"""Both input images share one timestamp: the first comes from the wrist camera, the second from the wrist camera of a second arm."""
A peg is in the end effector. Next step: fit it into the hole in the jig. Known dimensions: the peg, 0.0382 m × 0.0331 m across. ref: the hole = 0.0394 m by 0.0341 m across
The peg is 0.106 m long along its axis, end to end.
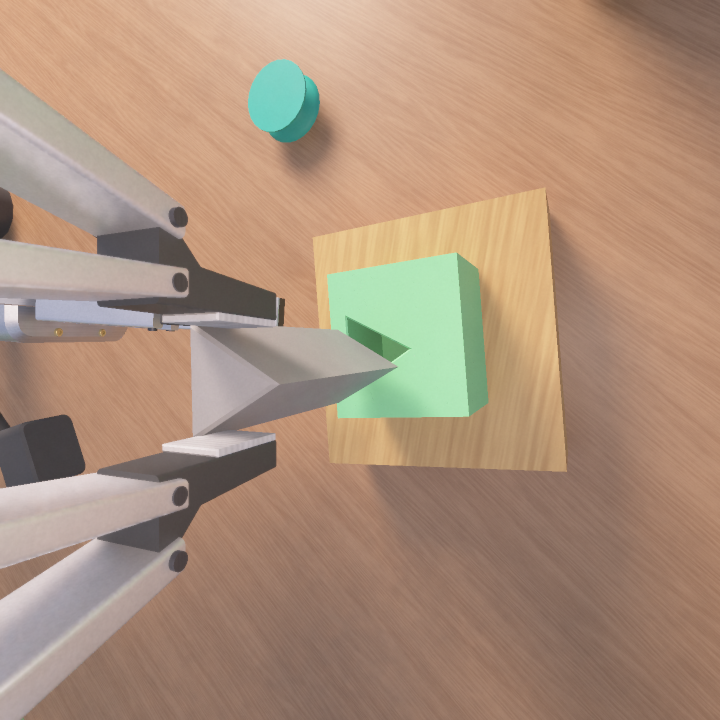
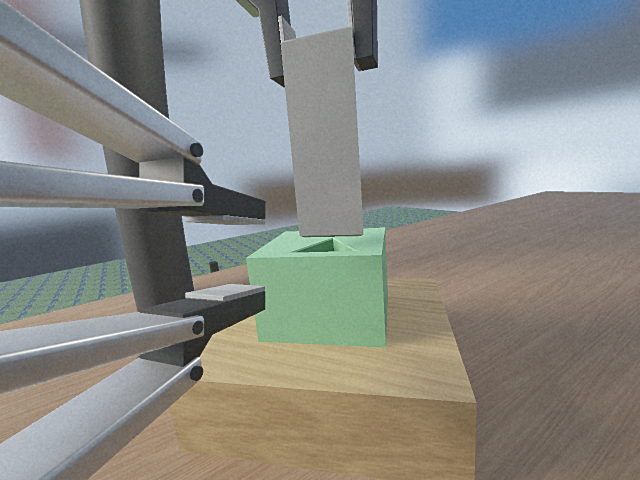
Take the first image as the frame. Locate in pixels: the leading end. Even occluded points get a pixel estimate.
(358, 366)
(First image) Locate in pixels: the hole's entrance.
(368, 352)
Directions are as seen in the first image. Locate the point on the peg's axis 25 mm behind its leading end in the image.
(336, 368)
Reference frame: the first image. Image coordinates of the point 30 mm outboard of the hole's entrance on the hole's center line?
(342, 353)
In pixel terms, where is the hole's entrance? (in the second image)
(326, 246)
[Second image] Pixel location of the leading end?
(335, 233)
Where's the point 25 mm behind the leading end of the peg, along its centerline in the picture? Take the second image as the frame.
(332, 192)
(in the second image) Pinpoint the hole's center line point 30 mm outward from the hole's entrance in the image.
(322, 198)
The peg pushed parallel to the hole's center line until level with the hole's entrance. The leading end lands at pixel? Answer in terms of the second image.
(336, 247)
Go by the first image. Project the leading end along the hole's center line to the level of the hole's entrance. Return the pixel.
(365, 365)
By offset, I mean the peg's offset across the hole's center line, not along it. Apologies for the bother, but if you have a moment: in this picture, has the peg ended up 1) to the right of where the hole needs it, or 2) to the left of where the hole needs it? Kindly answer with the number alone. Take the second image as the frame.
1
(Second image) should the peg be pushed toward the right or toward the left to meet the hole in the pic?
toward the left
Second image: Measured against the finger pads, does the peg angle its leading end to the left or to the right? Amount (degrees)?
2° left
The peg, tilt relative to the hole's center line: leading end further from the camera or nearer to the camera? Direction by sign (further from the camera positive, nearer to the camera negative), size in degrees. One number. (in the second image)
-1
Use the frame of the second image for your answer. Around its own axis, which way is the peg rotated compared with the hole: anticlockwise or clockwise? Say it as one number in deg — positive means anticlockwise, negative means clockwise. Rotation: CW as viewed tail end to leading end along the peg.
-4
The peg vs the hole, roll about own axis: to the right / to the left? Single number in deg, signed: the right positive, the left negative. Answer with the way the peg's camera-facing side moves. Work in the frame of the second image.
-4
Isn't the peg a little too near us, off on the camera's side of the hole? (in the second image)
Yes
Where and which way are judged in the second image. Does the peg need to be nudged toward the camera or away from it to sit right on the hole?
Away from it
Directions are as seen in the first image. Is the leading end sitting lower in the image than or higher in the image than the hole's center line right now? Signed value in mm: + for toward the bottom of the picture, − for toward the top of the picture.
+6.9
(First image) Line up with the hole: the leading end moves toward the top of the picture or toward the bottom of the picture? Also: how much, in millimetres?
6.9 mm up
